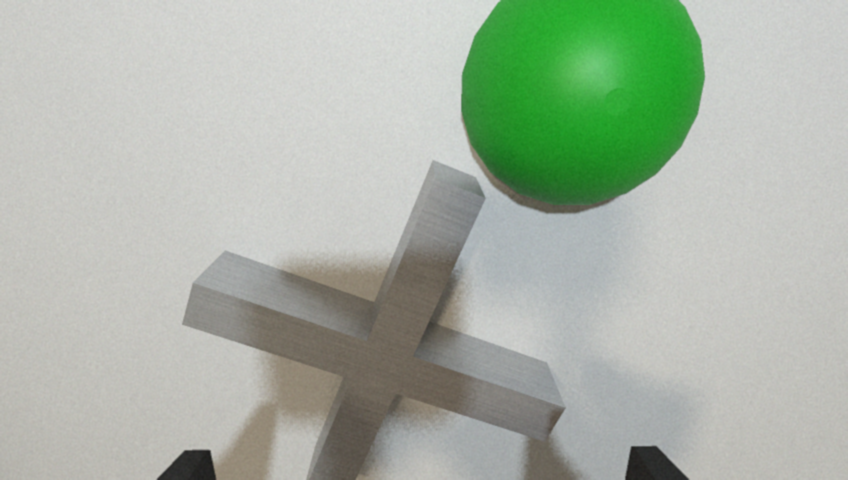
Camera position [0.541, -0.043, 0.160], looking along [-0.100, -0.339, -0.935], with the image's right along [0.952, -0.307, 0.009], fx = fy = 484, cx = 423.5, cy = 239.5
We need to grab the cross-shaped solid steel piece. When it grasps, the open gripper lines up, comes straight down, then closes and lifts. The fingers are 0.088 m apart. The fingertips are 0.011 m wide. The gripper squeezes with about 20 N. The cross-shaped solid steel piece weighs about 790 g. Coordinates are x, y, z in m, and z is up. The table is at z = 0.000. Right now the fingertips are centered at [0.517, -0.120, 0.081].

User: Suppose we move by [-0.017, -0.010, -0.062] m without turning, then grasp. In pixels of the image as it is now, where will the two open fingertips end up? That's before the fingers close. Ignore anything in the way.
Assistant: [253, 355] and [509, 353]

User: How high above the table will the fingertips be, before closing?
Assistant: 0.019 m

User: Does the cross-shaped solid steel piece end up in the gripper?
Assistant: Yes.

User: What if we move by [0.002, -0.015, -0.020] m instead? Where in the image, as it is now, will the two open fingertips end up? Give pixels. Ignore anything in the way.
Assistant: [279, 444] and [615, 441]

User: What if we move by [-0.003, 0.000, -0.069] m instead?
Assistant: [285, 310] and [539, 308]

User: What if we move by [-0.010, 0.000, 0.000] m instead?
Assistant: [169, 478] and [579, 474]

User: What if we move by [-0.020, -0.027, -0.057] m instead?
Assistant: [261, 407] and [516, 405]
